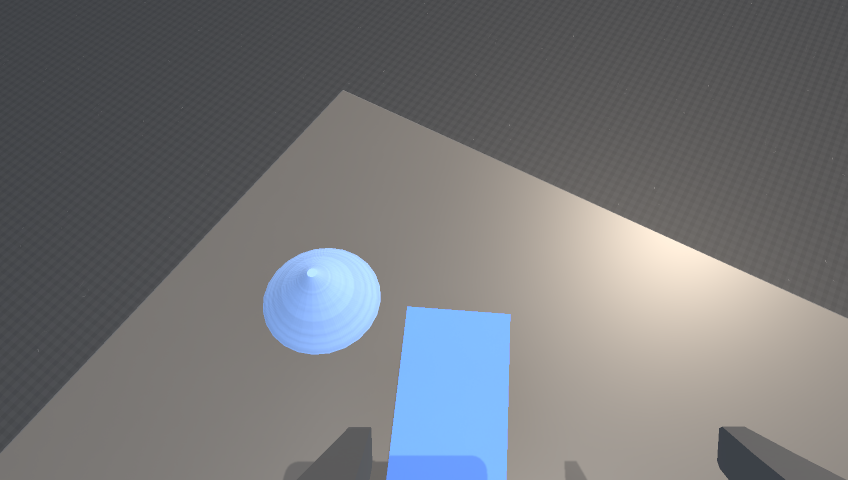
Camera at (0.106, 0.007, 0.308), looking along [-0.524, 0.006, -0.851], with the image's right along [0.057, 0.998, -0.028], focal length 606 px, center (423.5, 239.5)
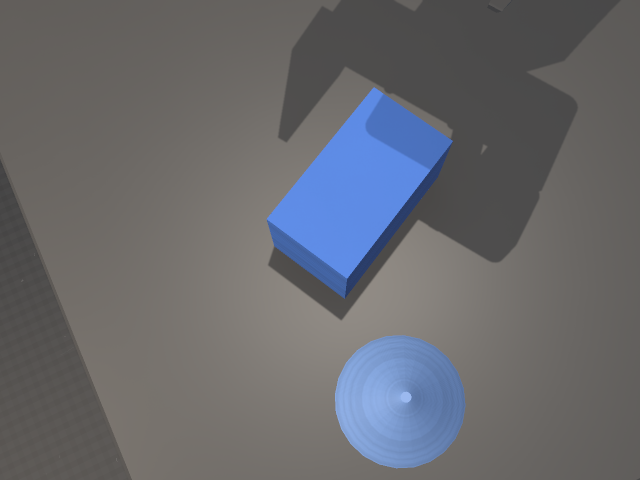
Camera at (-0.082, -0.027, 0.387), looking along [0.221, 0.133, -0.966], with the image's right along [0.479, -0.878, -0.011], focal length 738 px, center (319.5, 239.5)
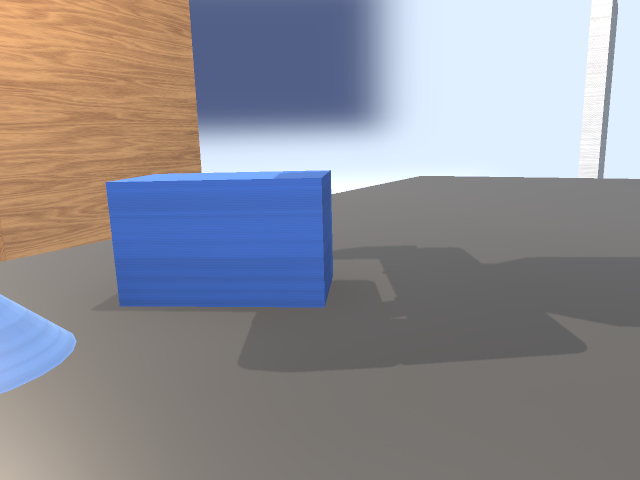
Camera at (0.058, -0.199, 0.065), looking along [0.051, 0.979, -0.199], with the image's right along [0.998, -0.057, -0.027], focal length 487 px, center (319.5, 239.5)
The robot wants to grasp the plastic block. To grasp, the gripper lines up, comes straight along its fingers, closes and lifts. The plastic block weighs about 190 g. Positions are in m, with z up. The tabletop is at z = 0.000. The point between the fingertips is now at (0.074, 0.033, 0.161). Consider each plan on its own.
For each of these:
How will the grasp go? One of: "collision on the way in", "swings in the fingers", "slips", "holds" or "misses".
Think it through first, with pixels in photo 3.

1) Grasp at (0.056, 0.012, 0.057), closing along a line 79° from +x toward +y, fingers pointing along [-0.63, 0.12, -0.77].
Open fingertips: (262, 167) and (301, 158)
Their height above the table: 0.057 m
Way in: clear.
Between the pads: nothing. They close 0.003 m short of it.
Answer: misses

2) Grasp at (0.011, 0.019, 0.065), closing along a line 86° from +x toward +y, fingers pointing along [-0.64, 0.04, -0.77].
Open fingertips: (148, 146) and (203, 145)
Their height above the table: 0.065 m
Way in: clear.
Between the pads: nothing. They close 0.013 m short of it.
Answer: misses

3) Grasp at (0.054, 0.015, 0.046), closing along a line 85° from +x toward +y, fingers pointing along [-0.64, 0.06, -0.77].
Open fingertips: (272, 197) and (292, 179)
Their height above the table: 0.046 m
Way in: clear.
The fingers overlap it by 0.011 m from their tips.
Width at the pads: 0.047 m
Once gripped, the pads press on it head-on.
Weight: about 190 g
Center of mass: (232, 233)
The pads can hold that.
Answer: holds

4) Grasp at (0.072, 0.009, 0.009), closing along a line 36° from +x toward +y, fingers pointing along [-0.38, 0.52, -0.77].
Open fingertips: (250, 291) and (390, 256)
Their height above the table: 0.009 m
Way in: clear.
The fingers overlap it by 0.030 m from their tips.
They meet a corner or a slope.
That's too steep for friction to hold.
Answer: slips

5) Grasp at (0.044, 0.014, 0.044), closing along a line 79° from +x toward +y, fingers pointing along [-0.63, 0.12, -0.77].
Open fingertips: (232, 205) and (280, 184)
Their height above the table: 0.044 m
Way in: clear.
The fingers overlap it by 0.015 m from their tips.
Width at the pads: 0.047 m
Once gripped, the pads press on it head-on.
Weight: about 190 g
Center of mass: (232, 233)
The pads can hold that.
Answer: holds

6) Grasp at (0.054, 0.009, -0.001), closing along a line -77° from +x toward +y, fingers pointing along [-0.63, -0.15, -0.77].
Open fingertips: (271, 272) and (312, 326)
Their height above the table: -0.001 m
Way in: a finger hits the table at (280, 267).
Answer: collision on the way in
